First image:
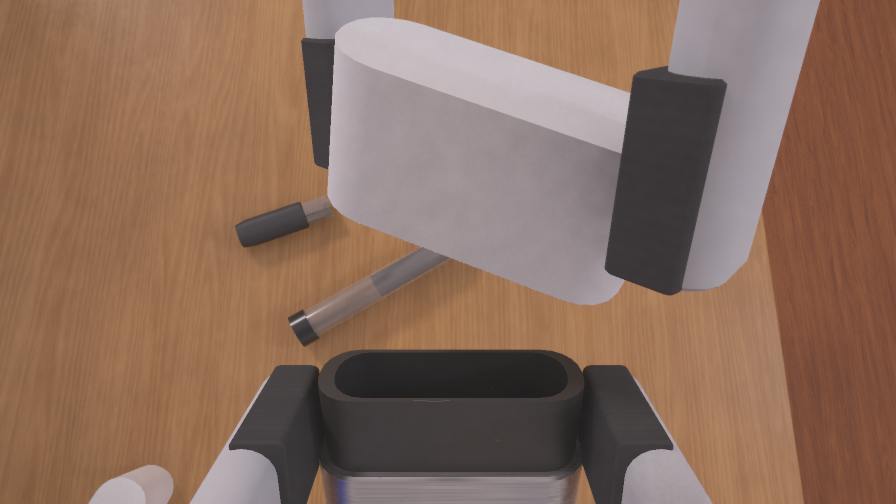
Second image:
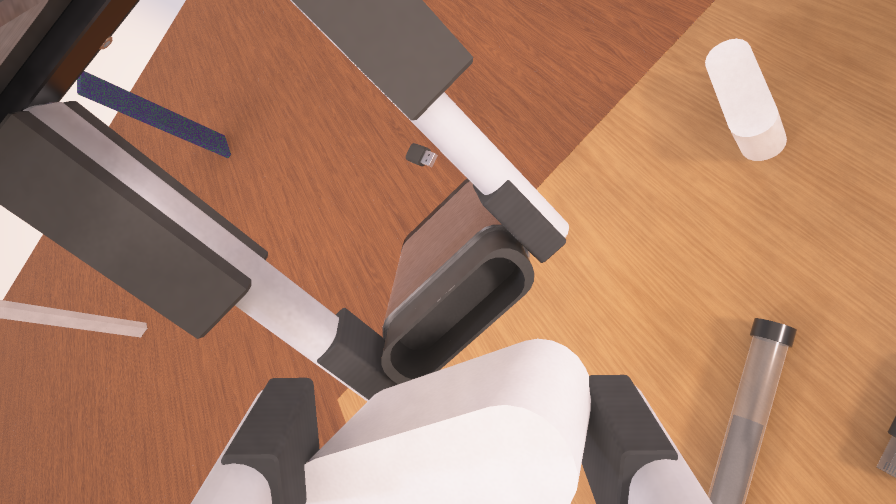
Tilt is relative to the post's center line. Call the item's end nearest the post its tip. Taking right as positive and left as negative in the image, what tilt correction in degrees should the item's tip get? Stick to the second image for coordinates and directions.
-20°
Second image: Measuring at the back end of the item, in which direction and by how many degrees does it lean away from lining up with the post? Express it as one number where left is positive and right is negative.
+20°
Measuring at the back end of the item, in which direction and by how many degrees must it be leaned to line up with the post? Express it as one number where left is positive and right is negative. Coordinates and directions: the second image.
-20°
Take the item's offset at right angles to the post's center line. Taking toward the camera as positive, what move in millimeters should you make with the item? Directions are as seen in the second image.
9.3 mm
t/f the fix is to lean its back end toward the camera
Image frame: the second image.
false
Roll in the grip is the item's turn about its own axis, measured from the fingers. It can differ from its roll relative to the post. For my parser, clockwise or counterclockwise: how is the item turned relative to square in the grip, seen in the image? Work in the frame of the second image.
counterclockwise
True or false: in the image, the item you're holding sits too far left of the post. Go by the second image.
False
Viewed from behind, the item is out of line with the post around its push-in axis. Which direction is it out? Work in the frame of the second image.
Clockwise
